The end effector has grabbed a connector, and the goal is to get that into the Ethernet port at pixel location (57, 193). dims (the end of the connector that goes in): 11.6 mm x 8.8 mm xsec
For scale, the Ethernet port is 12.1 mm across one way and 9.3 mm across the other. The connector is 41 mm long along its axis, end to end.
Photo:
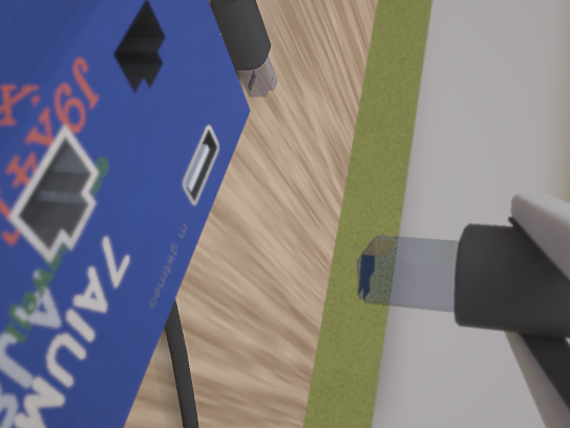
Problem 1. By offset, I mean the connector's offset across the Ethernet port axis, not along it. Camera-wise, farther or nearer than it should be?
Farther
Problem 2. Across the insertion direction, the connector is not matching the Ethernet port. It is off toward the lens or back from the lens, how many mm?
Back from the lens, 39.5 mm.
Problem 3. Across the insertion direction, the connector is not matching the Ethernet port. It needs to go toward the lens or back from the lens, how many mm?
Toward the lens, 39.5 mm.
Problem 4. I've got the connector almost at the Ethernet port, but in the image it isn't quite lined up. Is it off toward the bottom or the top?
bottom
